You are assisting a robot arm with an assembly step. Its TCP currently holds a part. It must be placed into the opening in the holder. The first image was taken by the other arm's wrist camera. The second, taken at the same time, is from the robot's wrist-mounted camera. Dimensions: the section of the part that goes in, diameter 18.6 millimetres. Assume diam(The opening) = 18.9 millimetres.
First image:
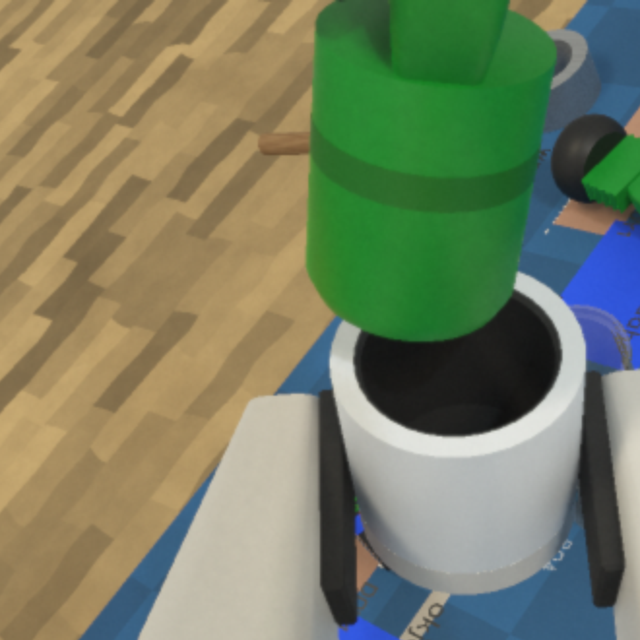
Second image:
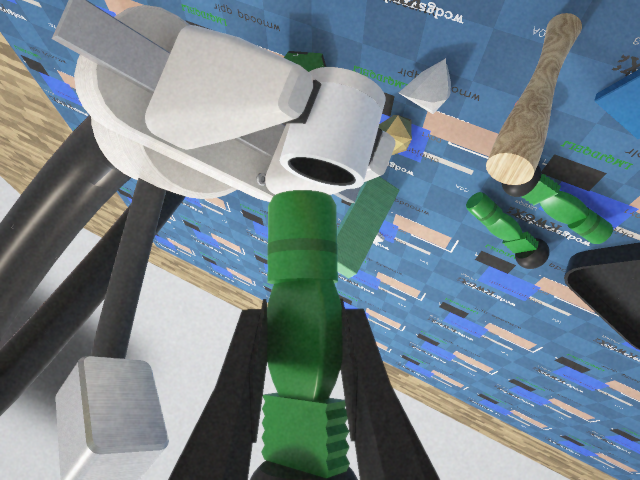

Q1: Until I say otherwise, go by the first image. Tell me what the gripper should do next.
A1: Swing the part's rear end 11° to the left and 12° nearer to the camera, pivoting on its leading end. Shift the part 3.9 mm to the right. Then guide it straight in.
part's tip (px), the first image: [409, 286]
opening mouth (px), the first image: [457, 353]
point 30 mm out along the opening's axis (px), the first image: [439, 92]
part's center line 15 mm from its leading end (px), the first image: [426, 130]
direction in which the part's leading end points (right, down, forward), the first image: [-0.12, 0.74, 0.66]
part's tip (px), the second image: [302, 199]
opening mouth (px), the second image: [321, 172]
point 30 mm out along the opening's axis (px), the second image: [292, 274]
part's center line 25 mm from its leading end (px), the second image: [302, 290]
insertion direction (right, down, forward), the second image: [0.27, -0.95, 0.17]
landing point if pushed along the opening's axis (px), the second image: [311, 166]
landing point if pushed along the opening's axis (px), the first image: [417, 356]
